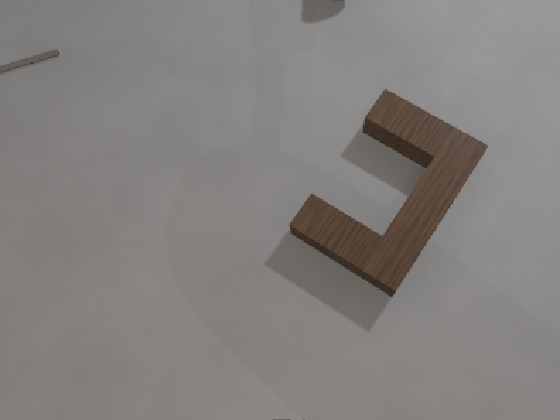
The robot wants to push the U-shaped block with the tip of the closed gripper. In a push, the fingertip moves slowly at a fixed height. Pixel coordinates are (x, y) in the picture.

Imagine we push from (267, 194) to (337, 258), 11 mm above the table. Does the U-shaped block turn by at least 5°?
Yes.
